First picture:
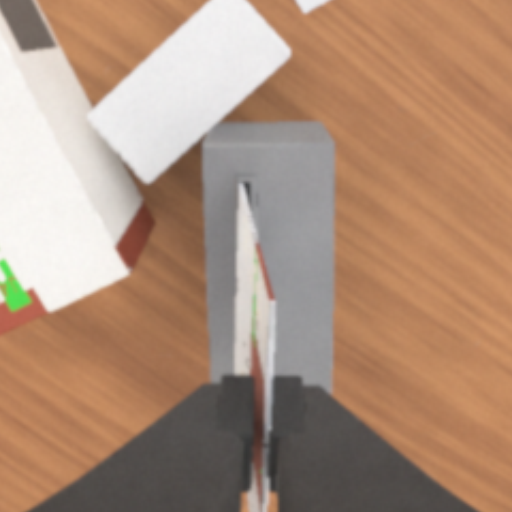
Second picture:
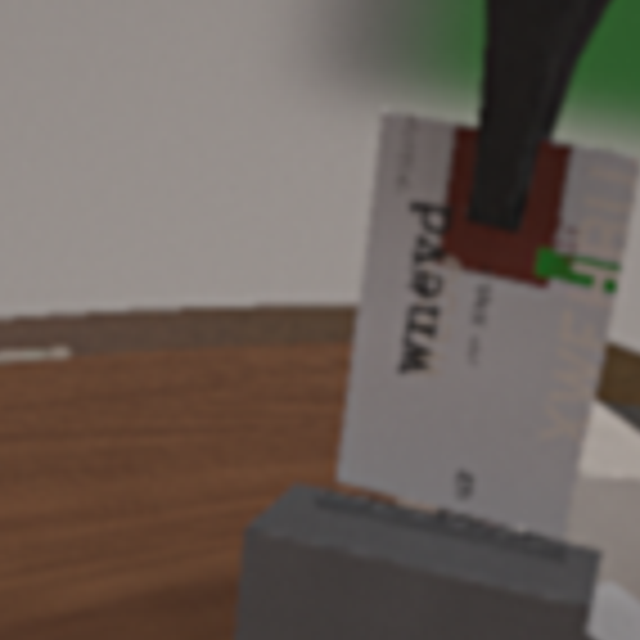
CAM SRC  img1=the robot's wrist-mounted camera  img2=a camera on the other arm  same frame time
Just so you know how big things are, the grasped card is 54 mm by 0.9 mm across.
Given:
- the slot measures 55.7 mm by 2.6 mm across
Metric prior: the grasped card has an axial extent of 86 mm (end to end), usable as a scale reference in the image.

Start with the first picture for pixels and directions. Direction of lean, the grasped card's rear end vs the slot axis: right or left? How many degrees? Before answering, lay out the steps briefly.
Tip at (238, 283)
50 mm back along its center line: (250, 364)
If it were straight, that would be at (232, 371)
The difference has a component of 18.0 px right
At about 5.07 px/mm, that's 18.0 / 5.07 = 3.6 mm
Its rear end leans asin(3.6 / 50) = 4° that way, so its tip points left
=> 4° right
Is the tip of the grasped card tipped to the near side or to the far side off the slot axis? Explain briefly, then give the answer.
Tip at (238, 283)
50 mm back along its center line: (250, 364)
If it were straight, that would be at (232, 371)
The difference has a component of 6.9 px to the near side
At about 4.39 px/mm, that's 6.9 / 4.39 = 1.6 mm
Its rear end leans asin(1.6 / 50) = 2° that way, so its tip points to the far side
=> far side
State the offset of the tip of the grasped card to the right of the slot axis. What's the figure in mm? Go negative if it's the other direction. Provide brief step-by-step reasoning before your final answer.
Tip at (238, 283), slot at (247, 284)
Gap along the axis ≈ 1.1 mm
Pushed straight in, it lands at (238, 282)
Its miss has a component of 9.3 px left
Scale that way ≈ 3.79 px/mm
Offset = 9.3 / 3.79 = 2.5 mm
=> -2.5
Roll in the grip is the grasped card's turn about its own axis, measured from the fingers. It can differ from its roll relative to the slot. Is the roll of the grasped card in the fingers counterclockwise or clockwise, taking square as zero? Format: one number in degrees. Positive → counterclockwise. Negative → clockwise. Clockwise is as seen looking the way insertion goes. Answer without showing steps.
-1
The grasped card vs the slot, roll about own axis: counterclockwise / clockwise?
clockwise
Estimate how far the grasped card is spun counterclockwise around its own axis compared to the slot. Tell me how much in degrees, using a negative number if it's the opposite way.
-3
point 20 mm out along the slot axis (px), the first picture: (246, 313)
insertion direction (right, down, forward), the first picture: [-0.01, -0.09, 1.00]
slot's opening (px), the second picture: (442, 517)
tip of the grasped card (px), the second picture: (447, 510)
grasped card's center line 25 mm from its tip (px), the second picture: (465, 407)
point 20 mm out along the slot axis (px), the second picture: (455, 433)
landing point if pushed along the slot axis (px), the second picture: (447, 514)
